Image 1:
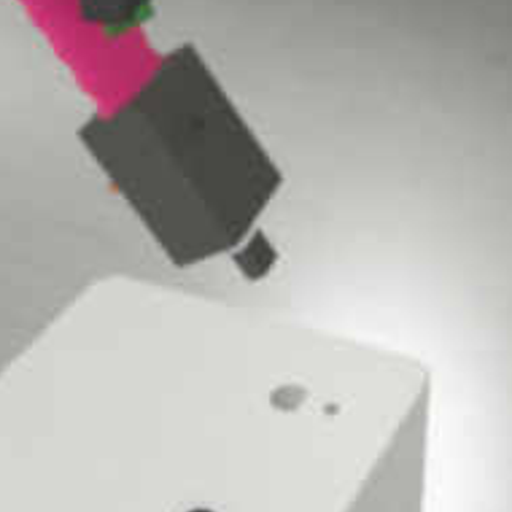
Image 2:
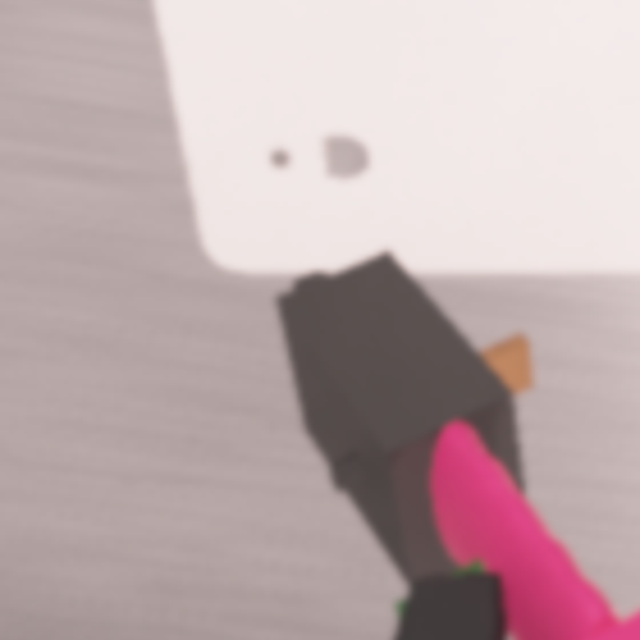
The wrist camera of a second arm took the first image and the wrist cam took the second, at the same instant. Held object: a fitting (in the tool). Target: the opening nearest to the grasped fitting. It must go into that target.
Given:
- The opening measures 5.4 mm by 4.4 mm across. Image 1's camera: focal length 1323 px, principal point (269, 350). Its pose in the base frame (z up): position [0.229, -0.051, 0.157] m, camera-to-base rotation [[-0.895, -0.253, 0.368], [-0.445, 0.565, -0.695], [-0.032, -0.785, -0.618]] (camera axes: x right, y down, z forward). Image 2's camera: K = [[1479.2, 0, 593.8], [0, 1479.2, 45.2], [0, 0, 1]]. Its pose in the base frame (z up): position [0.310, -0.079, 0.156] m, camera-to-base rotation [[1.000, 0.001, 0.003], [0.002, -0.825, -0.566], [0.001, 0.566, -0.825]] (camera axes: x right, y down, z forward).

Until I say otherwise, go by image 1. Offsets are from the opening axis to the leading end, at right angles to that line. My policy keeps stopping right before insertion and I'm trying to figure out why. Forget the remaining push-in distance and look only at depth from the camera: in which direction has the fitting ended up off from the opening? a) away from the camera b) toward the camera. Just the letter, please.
b

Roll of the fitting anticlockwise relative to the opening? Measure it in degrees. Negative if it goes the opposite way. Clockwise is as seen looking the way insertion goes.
+3

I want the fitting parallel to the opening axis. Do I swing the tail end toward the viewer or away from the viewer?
Toward

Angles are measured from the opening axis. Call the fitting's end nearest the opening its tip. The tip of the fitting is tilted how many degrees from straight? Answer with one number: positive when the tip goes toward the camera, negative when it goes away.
+11°
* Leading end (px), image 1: (264, 268)
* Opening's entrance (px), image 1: (290, 397)
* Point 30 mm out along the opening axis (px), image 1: (284, 194)
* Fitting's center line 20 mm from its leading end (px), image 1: (163, 128)
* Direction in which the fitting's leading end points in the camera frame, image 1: [0.55, 0.74, 0.39]
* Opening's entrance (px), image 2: (341, 157)
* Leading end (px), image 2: (311, 294)
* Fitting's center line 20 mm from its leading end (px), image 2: (425, 445)
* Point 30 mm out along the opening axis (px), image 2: (286, 405)
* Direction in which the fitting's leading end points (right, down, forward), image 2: [-0.54, -0.40, 0.74]
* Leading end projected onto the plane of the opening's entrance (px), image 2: (348, 126)
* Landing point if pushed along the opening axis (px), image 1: (270, 413)

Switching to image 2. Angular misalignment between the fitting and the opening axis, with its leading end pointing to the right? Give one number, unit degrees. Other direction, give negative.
-29
